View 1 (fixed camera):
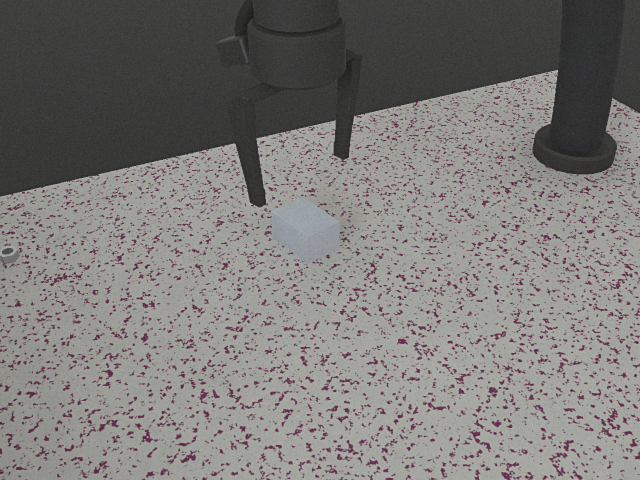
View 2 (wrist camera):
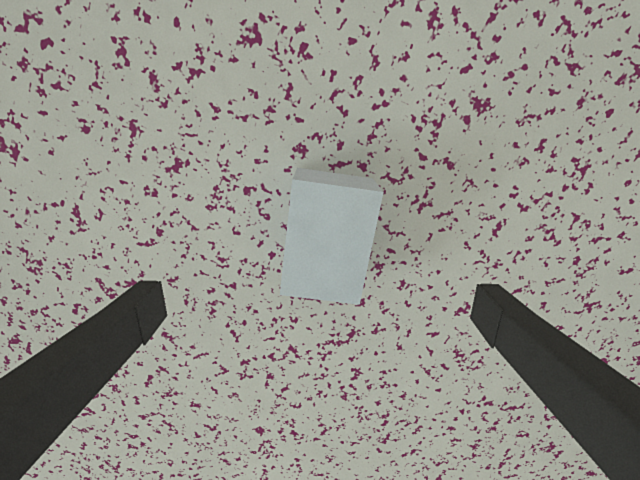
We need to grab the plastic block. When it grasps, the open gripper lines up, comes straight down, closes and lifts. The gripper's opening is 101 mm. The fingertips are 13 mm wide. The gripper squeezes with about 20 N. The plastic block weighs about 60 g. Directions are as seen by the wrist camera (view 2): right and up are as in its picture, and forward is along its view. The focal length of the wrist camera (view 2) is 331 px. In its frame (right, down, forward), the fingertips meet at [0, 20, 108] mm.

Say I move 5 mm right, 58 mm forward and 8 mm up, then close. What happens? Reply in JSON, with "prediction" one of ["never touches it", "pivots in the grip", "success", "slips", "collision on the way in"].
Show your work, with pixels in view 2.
Open fingertips: [228, 263] and [429, 264]
Their height above the table: 18 mm
Way in: clear.
The fingers overlap it by 13 mm from their tips.
Width at the pads: 39 mm
Once gripped, the pads press on it about 5° from head-on.
Weight: about 60 g
Center of mass: [327, 234], 15 mm horizontally from the middle of where it's gripped
The pads can hold that.
Answer: {"prediction": "success"}
